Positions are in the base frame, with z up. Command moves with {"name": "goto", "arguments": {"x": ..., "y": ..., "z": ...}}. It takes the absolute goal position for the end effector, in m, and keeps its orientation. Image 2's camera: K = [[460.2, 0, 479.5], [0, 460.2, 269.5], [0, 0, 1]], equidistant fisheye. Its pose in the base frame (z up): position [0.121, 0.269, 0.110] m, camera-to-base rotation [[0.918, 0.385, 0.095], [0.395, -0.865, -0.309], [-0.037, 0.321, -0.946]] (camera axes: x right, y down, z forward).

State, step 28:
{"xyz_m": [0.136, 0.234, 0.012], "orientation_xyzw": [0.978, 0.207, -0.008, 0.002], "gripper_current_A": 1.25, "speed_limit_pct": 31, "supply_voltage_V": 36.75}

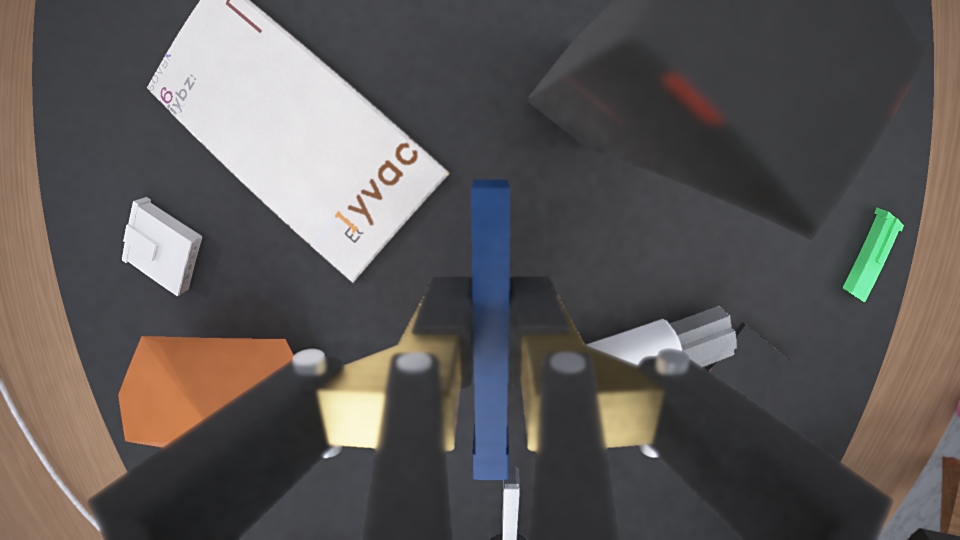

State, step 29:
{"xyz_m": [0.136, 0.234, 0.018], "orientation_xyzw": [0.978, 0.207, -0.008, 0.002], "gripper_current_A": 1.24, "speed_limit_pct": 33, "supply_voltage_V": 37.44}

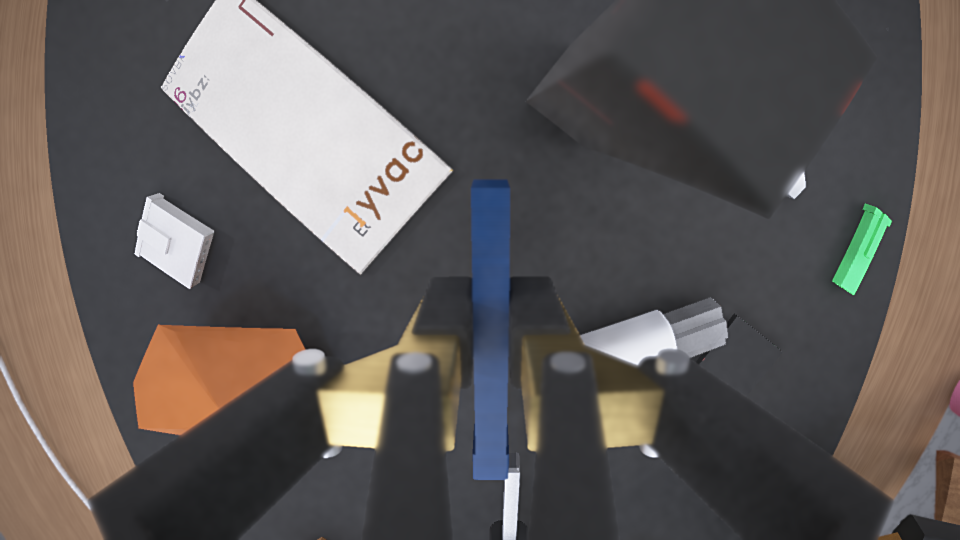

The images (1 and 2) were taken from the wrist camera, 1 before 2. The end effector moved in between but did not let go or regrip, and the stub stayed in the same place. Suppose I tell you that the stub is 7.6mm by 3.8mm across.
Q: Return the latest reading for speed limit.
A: 33%

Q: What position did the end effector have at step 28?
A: [0.136, 0.234, 0.012]
